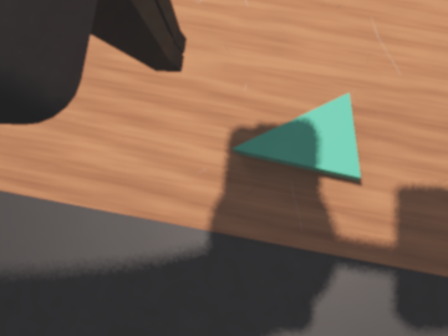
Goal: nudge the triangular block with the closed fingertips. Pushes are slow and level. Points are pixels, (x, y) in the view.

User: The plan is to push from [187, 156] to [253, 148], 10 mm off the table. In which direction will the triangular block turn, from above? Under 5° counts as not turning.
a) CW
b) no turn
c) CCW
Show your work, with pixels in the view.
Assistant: In the view, it goes mostly right.
The center of mass is at [314, 141].
The push's line passes through the center of mass.
Pushing right, through the center of mass, slides it with almost no turn.
Answer: b
